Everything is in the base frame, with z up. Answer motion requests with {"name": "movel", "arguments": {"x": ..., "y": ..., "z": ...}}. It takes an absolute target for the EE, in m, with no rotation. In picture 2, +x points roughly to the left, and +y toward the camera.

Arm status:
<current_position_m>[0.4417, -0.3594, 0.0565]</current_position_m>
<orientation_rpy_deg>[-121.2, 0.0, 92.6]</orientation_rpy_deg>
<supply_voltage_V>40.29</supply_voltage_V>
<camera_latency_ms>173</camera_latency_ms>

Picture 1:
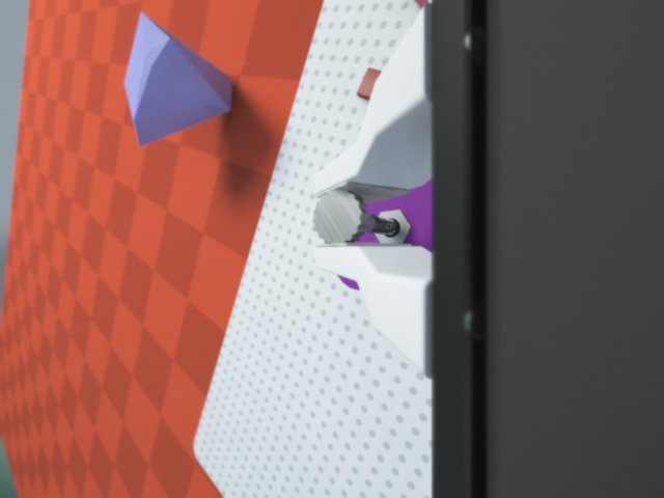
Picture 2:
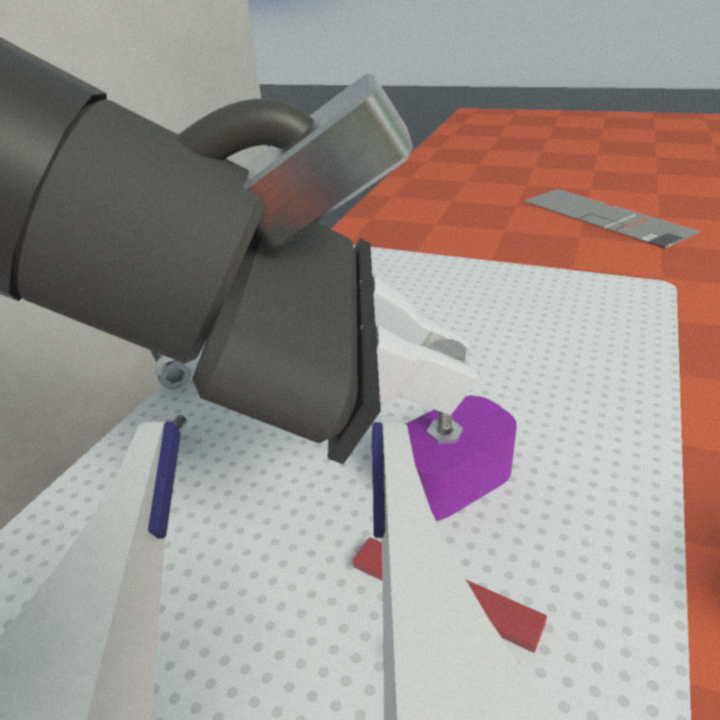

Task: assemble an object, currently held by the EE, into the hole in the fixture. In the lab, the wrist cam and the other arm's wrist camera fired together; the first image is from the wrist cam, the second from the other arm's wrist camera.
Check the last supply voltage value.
40.29 V
